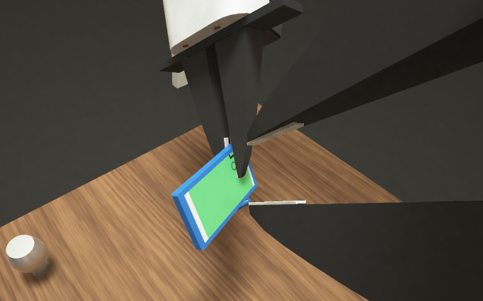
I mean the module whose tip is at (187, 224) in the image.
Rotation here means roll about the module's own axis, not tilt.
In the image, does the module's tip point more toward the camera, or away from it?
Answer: toward
